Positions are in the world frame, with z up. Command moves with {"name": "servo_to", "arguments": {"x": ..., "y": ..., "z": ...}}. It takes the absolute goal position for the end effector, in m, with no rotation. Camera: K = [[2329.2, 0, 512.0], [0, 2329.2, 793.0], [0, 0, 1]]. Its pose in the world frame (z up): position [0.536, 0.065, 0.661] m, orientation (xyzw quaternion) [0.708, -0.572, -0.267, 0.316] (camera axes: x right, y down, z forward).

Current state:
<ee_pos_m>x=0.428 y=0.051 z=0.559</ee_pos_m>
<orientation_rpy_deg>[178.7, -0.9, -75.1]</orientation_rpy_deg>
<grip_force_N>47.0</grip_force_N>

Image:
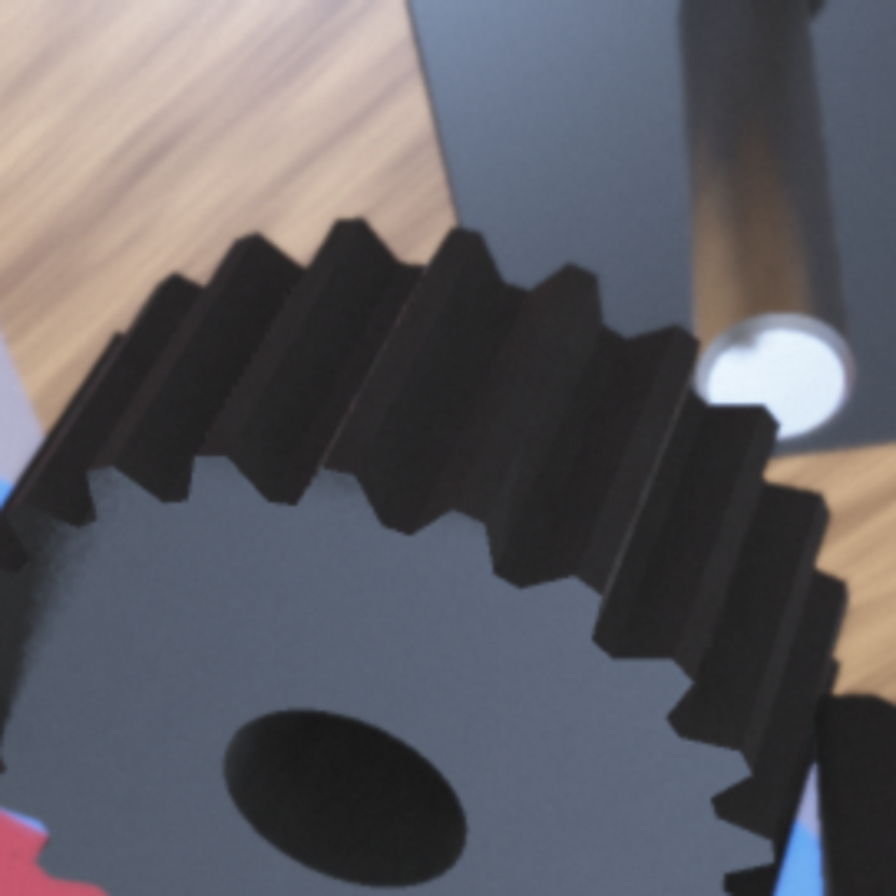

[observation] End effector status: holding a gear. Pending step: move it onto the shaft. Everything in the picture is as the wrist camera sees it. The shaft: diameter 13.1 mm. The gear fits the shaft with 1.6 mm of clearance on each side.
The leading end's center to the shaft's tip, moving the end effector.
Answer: {"name": "servo_to", "arguments": {"x": 0.421, "y": 0.024, "z": 0.524}}
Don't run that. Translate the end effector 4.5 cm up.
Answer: {"name": "servo_to", "arguments": {"x": 0.428, "y": 0.051, "z": 0.604}}
